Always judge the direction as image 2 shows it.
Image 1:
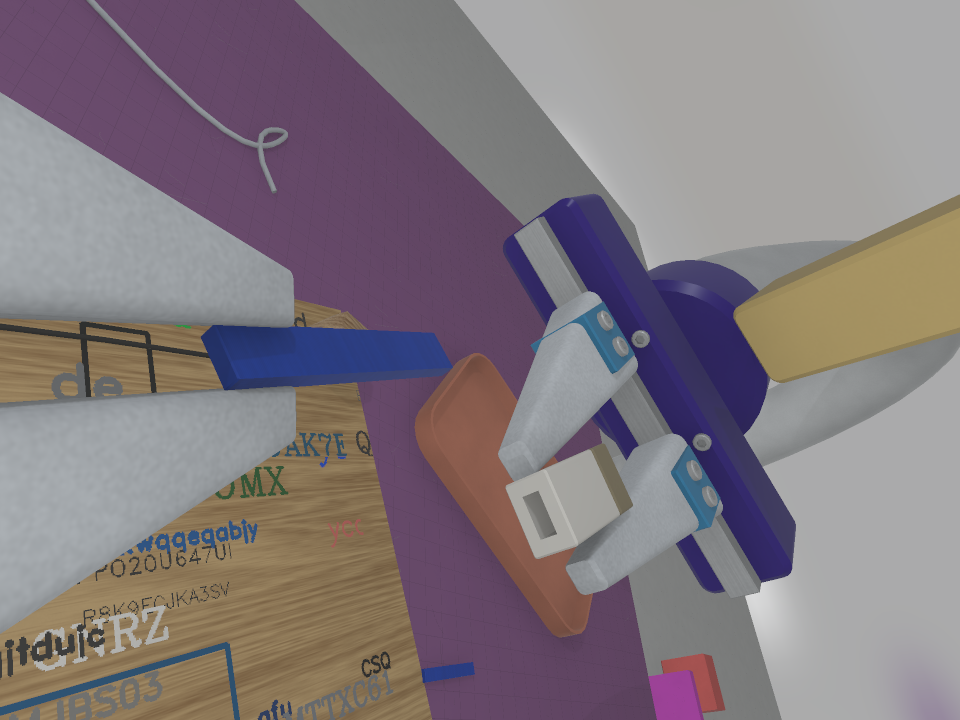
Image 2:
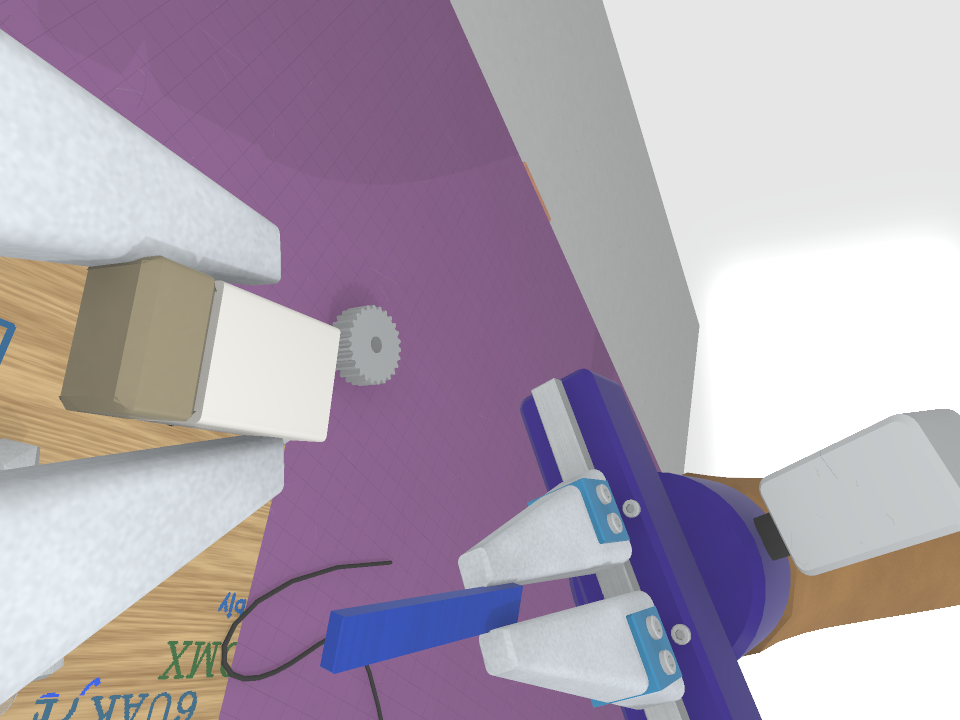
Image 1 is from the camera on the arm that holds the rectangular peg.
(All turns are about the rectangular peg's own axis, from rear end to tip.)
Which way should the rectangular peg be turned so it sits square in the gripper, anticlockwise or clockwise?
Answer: Anticlockwise
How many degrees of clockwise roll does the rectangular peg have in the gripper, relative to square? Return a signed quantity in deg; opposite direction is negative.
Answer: 32
